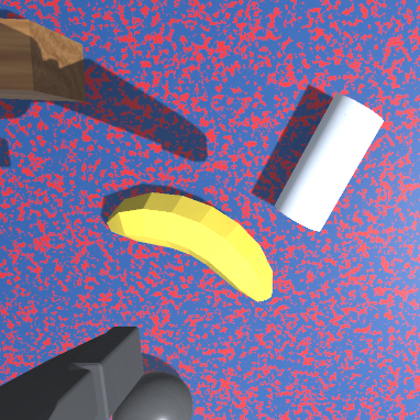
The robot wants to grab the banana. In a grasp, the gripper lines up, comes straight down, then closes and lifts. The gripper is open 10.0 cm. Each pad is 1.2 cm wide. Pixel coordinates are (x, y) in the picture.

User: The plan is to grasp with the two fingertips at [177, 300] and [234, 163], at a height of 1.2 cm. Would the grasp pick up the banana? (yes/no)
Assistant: yes
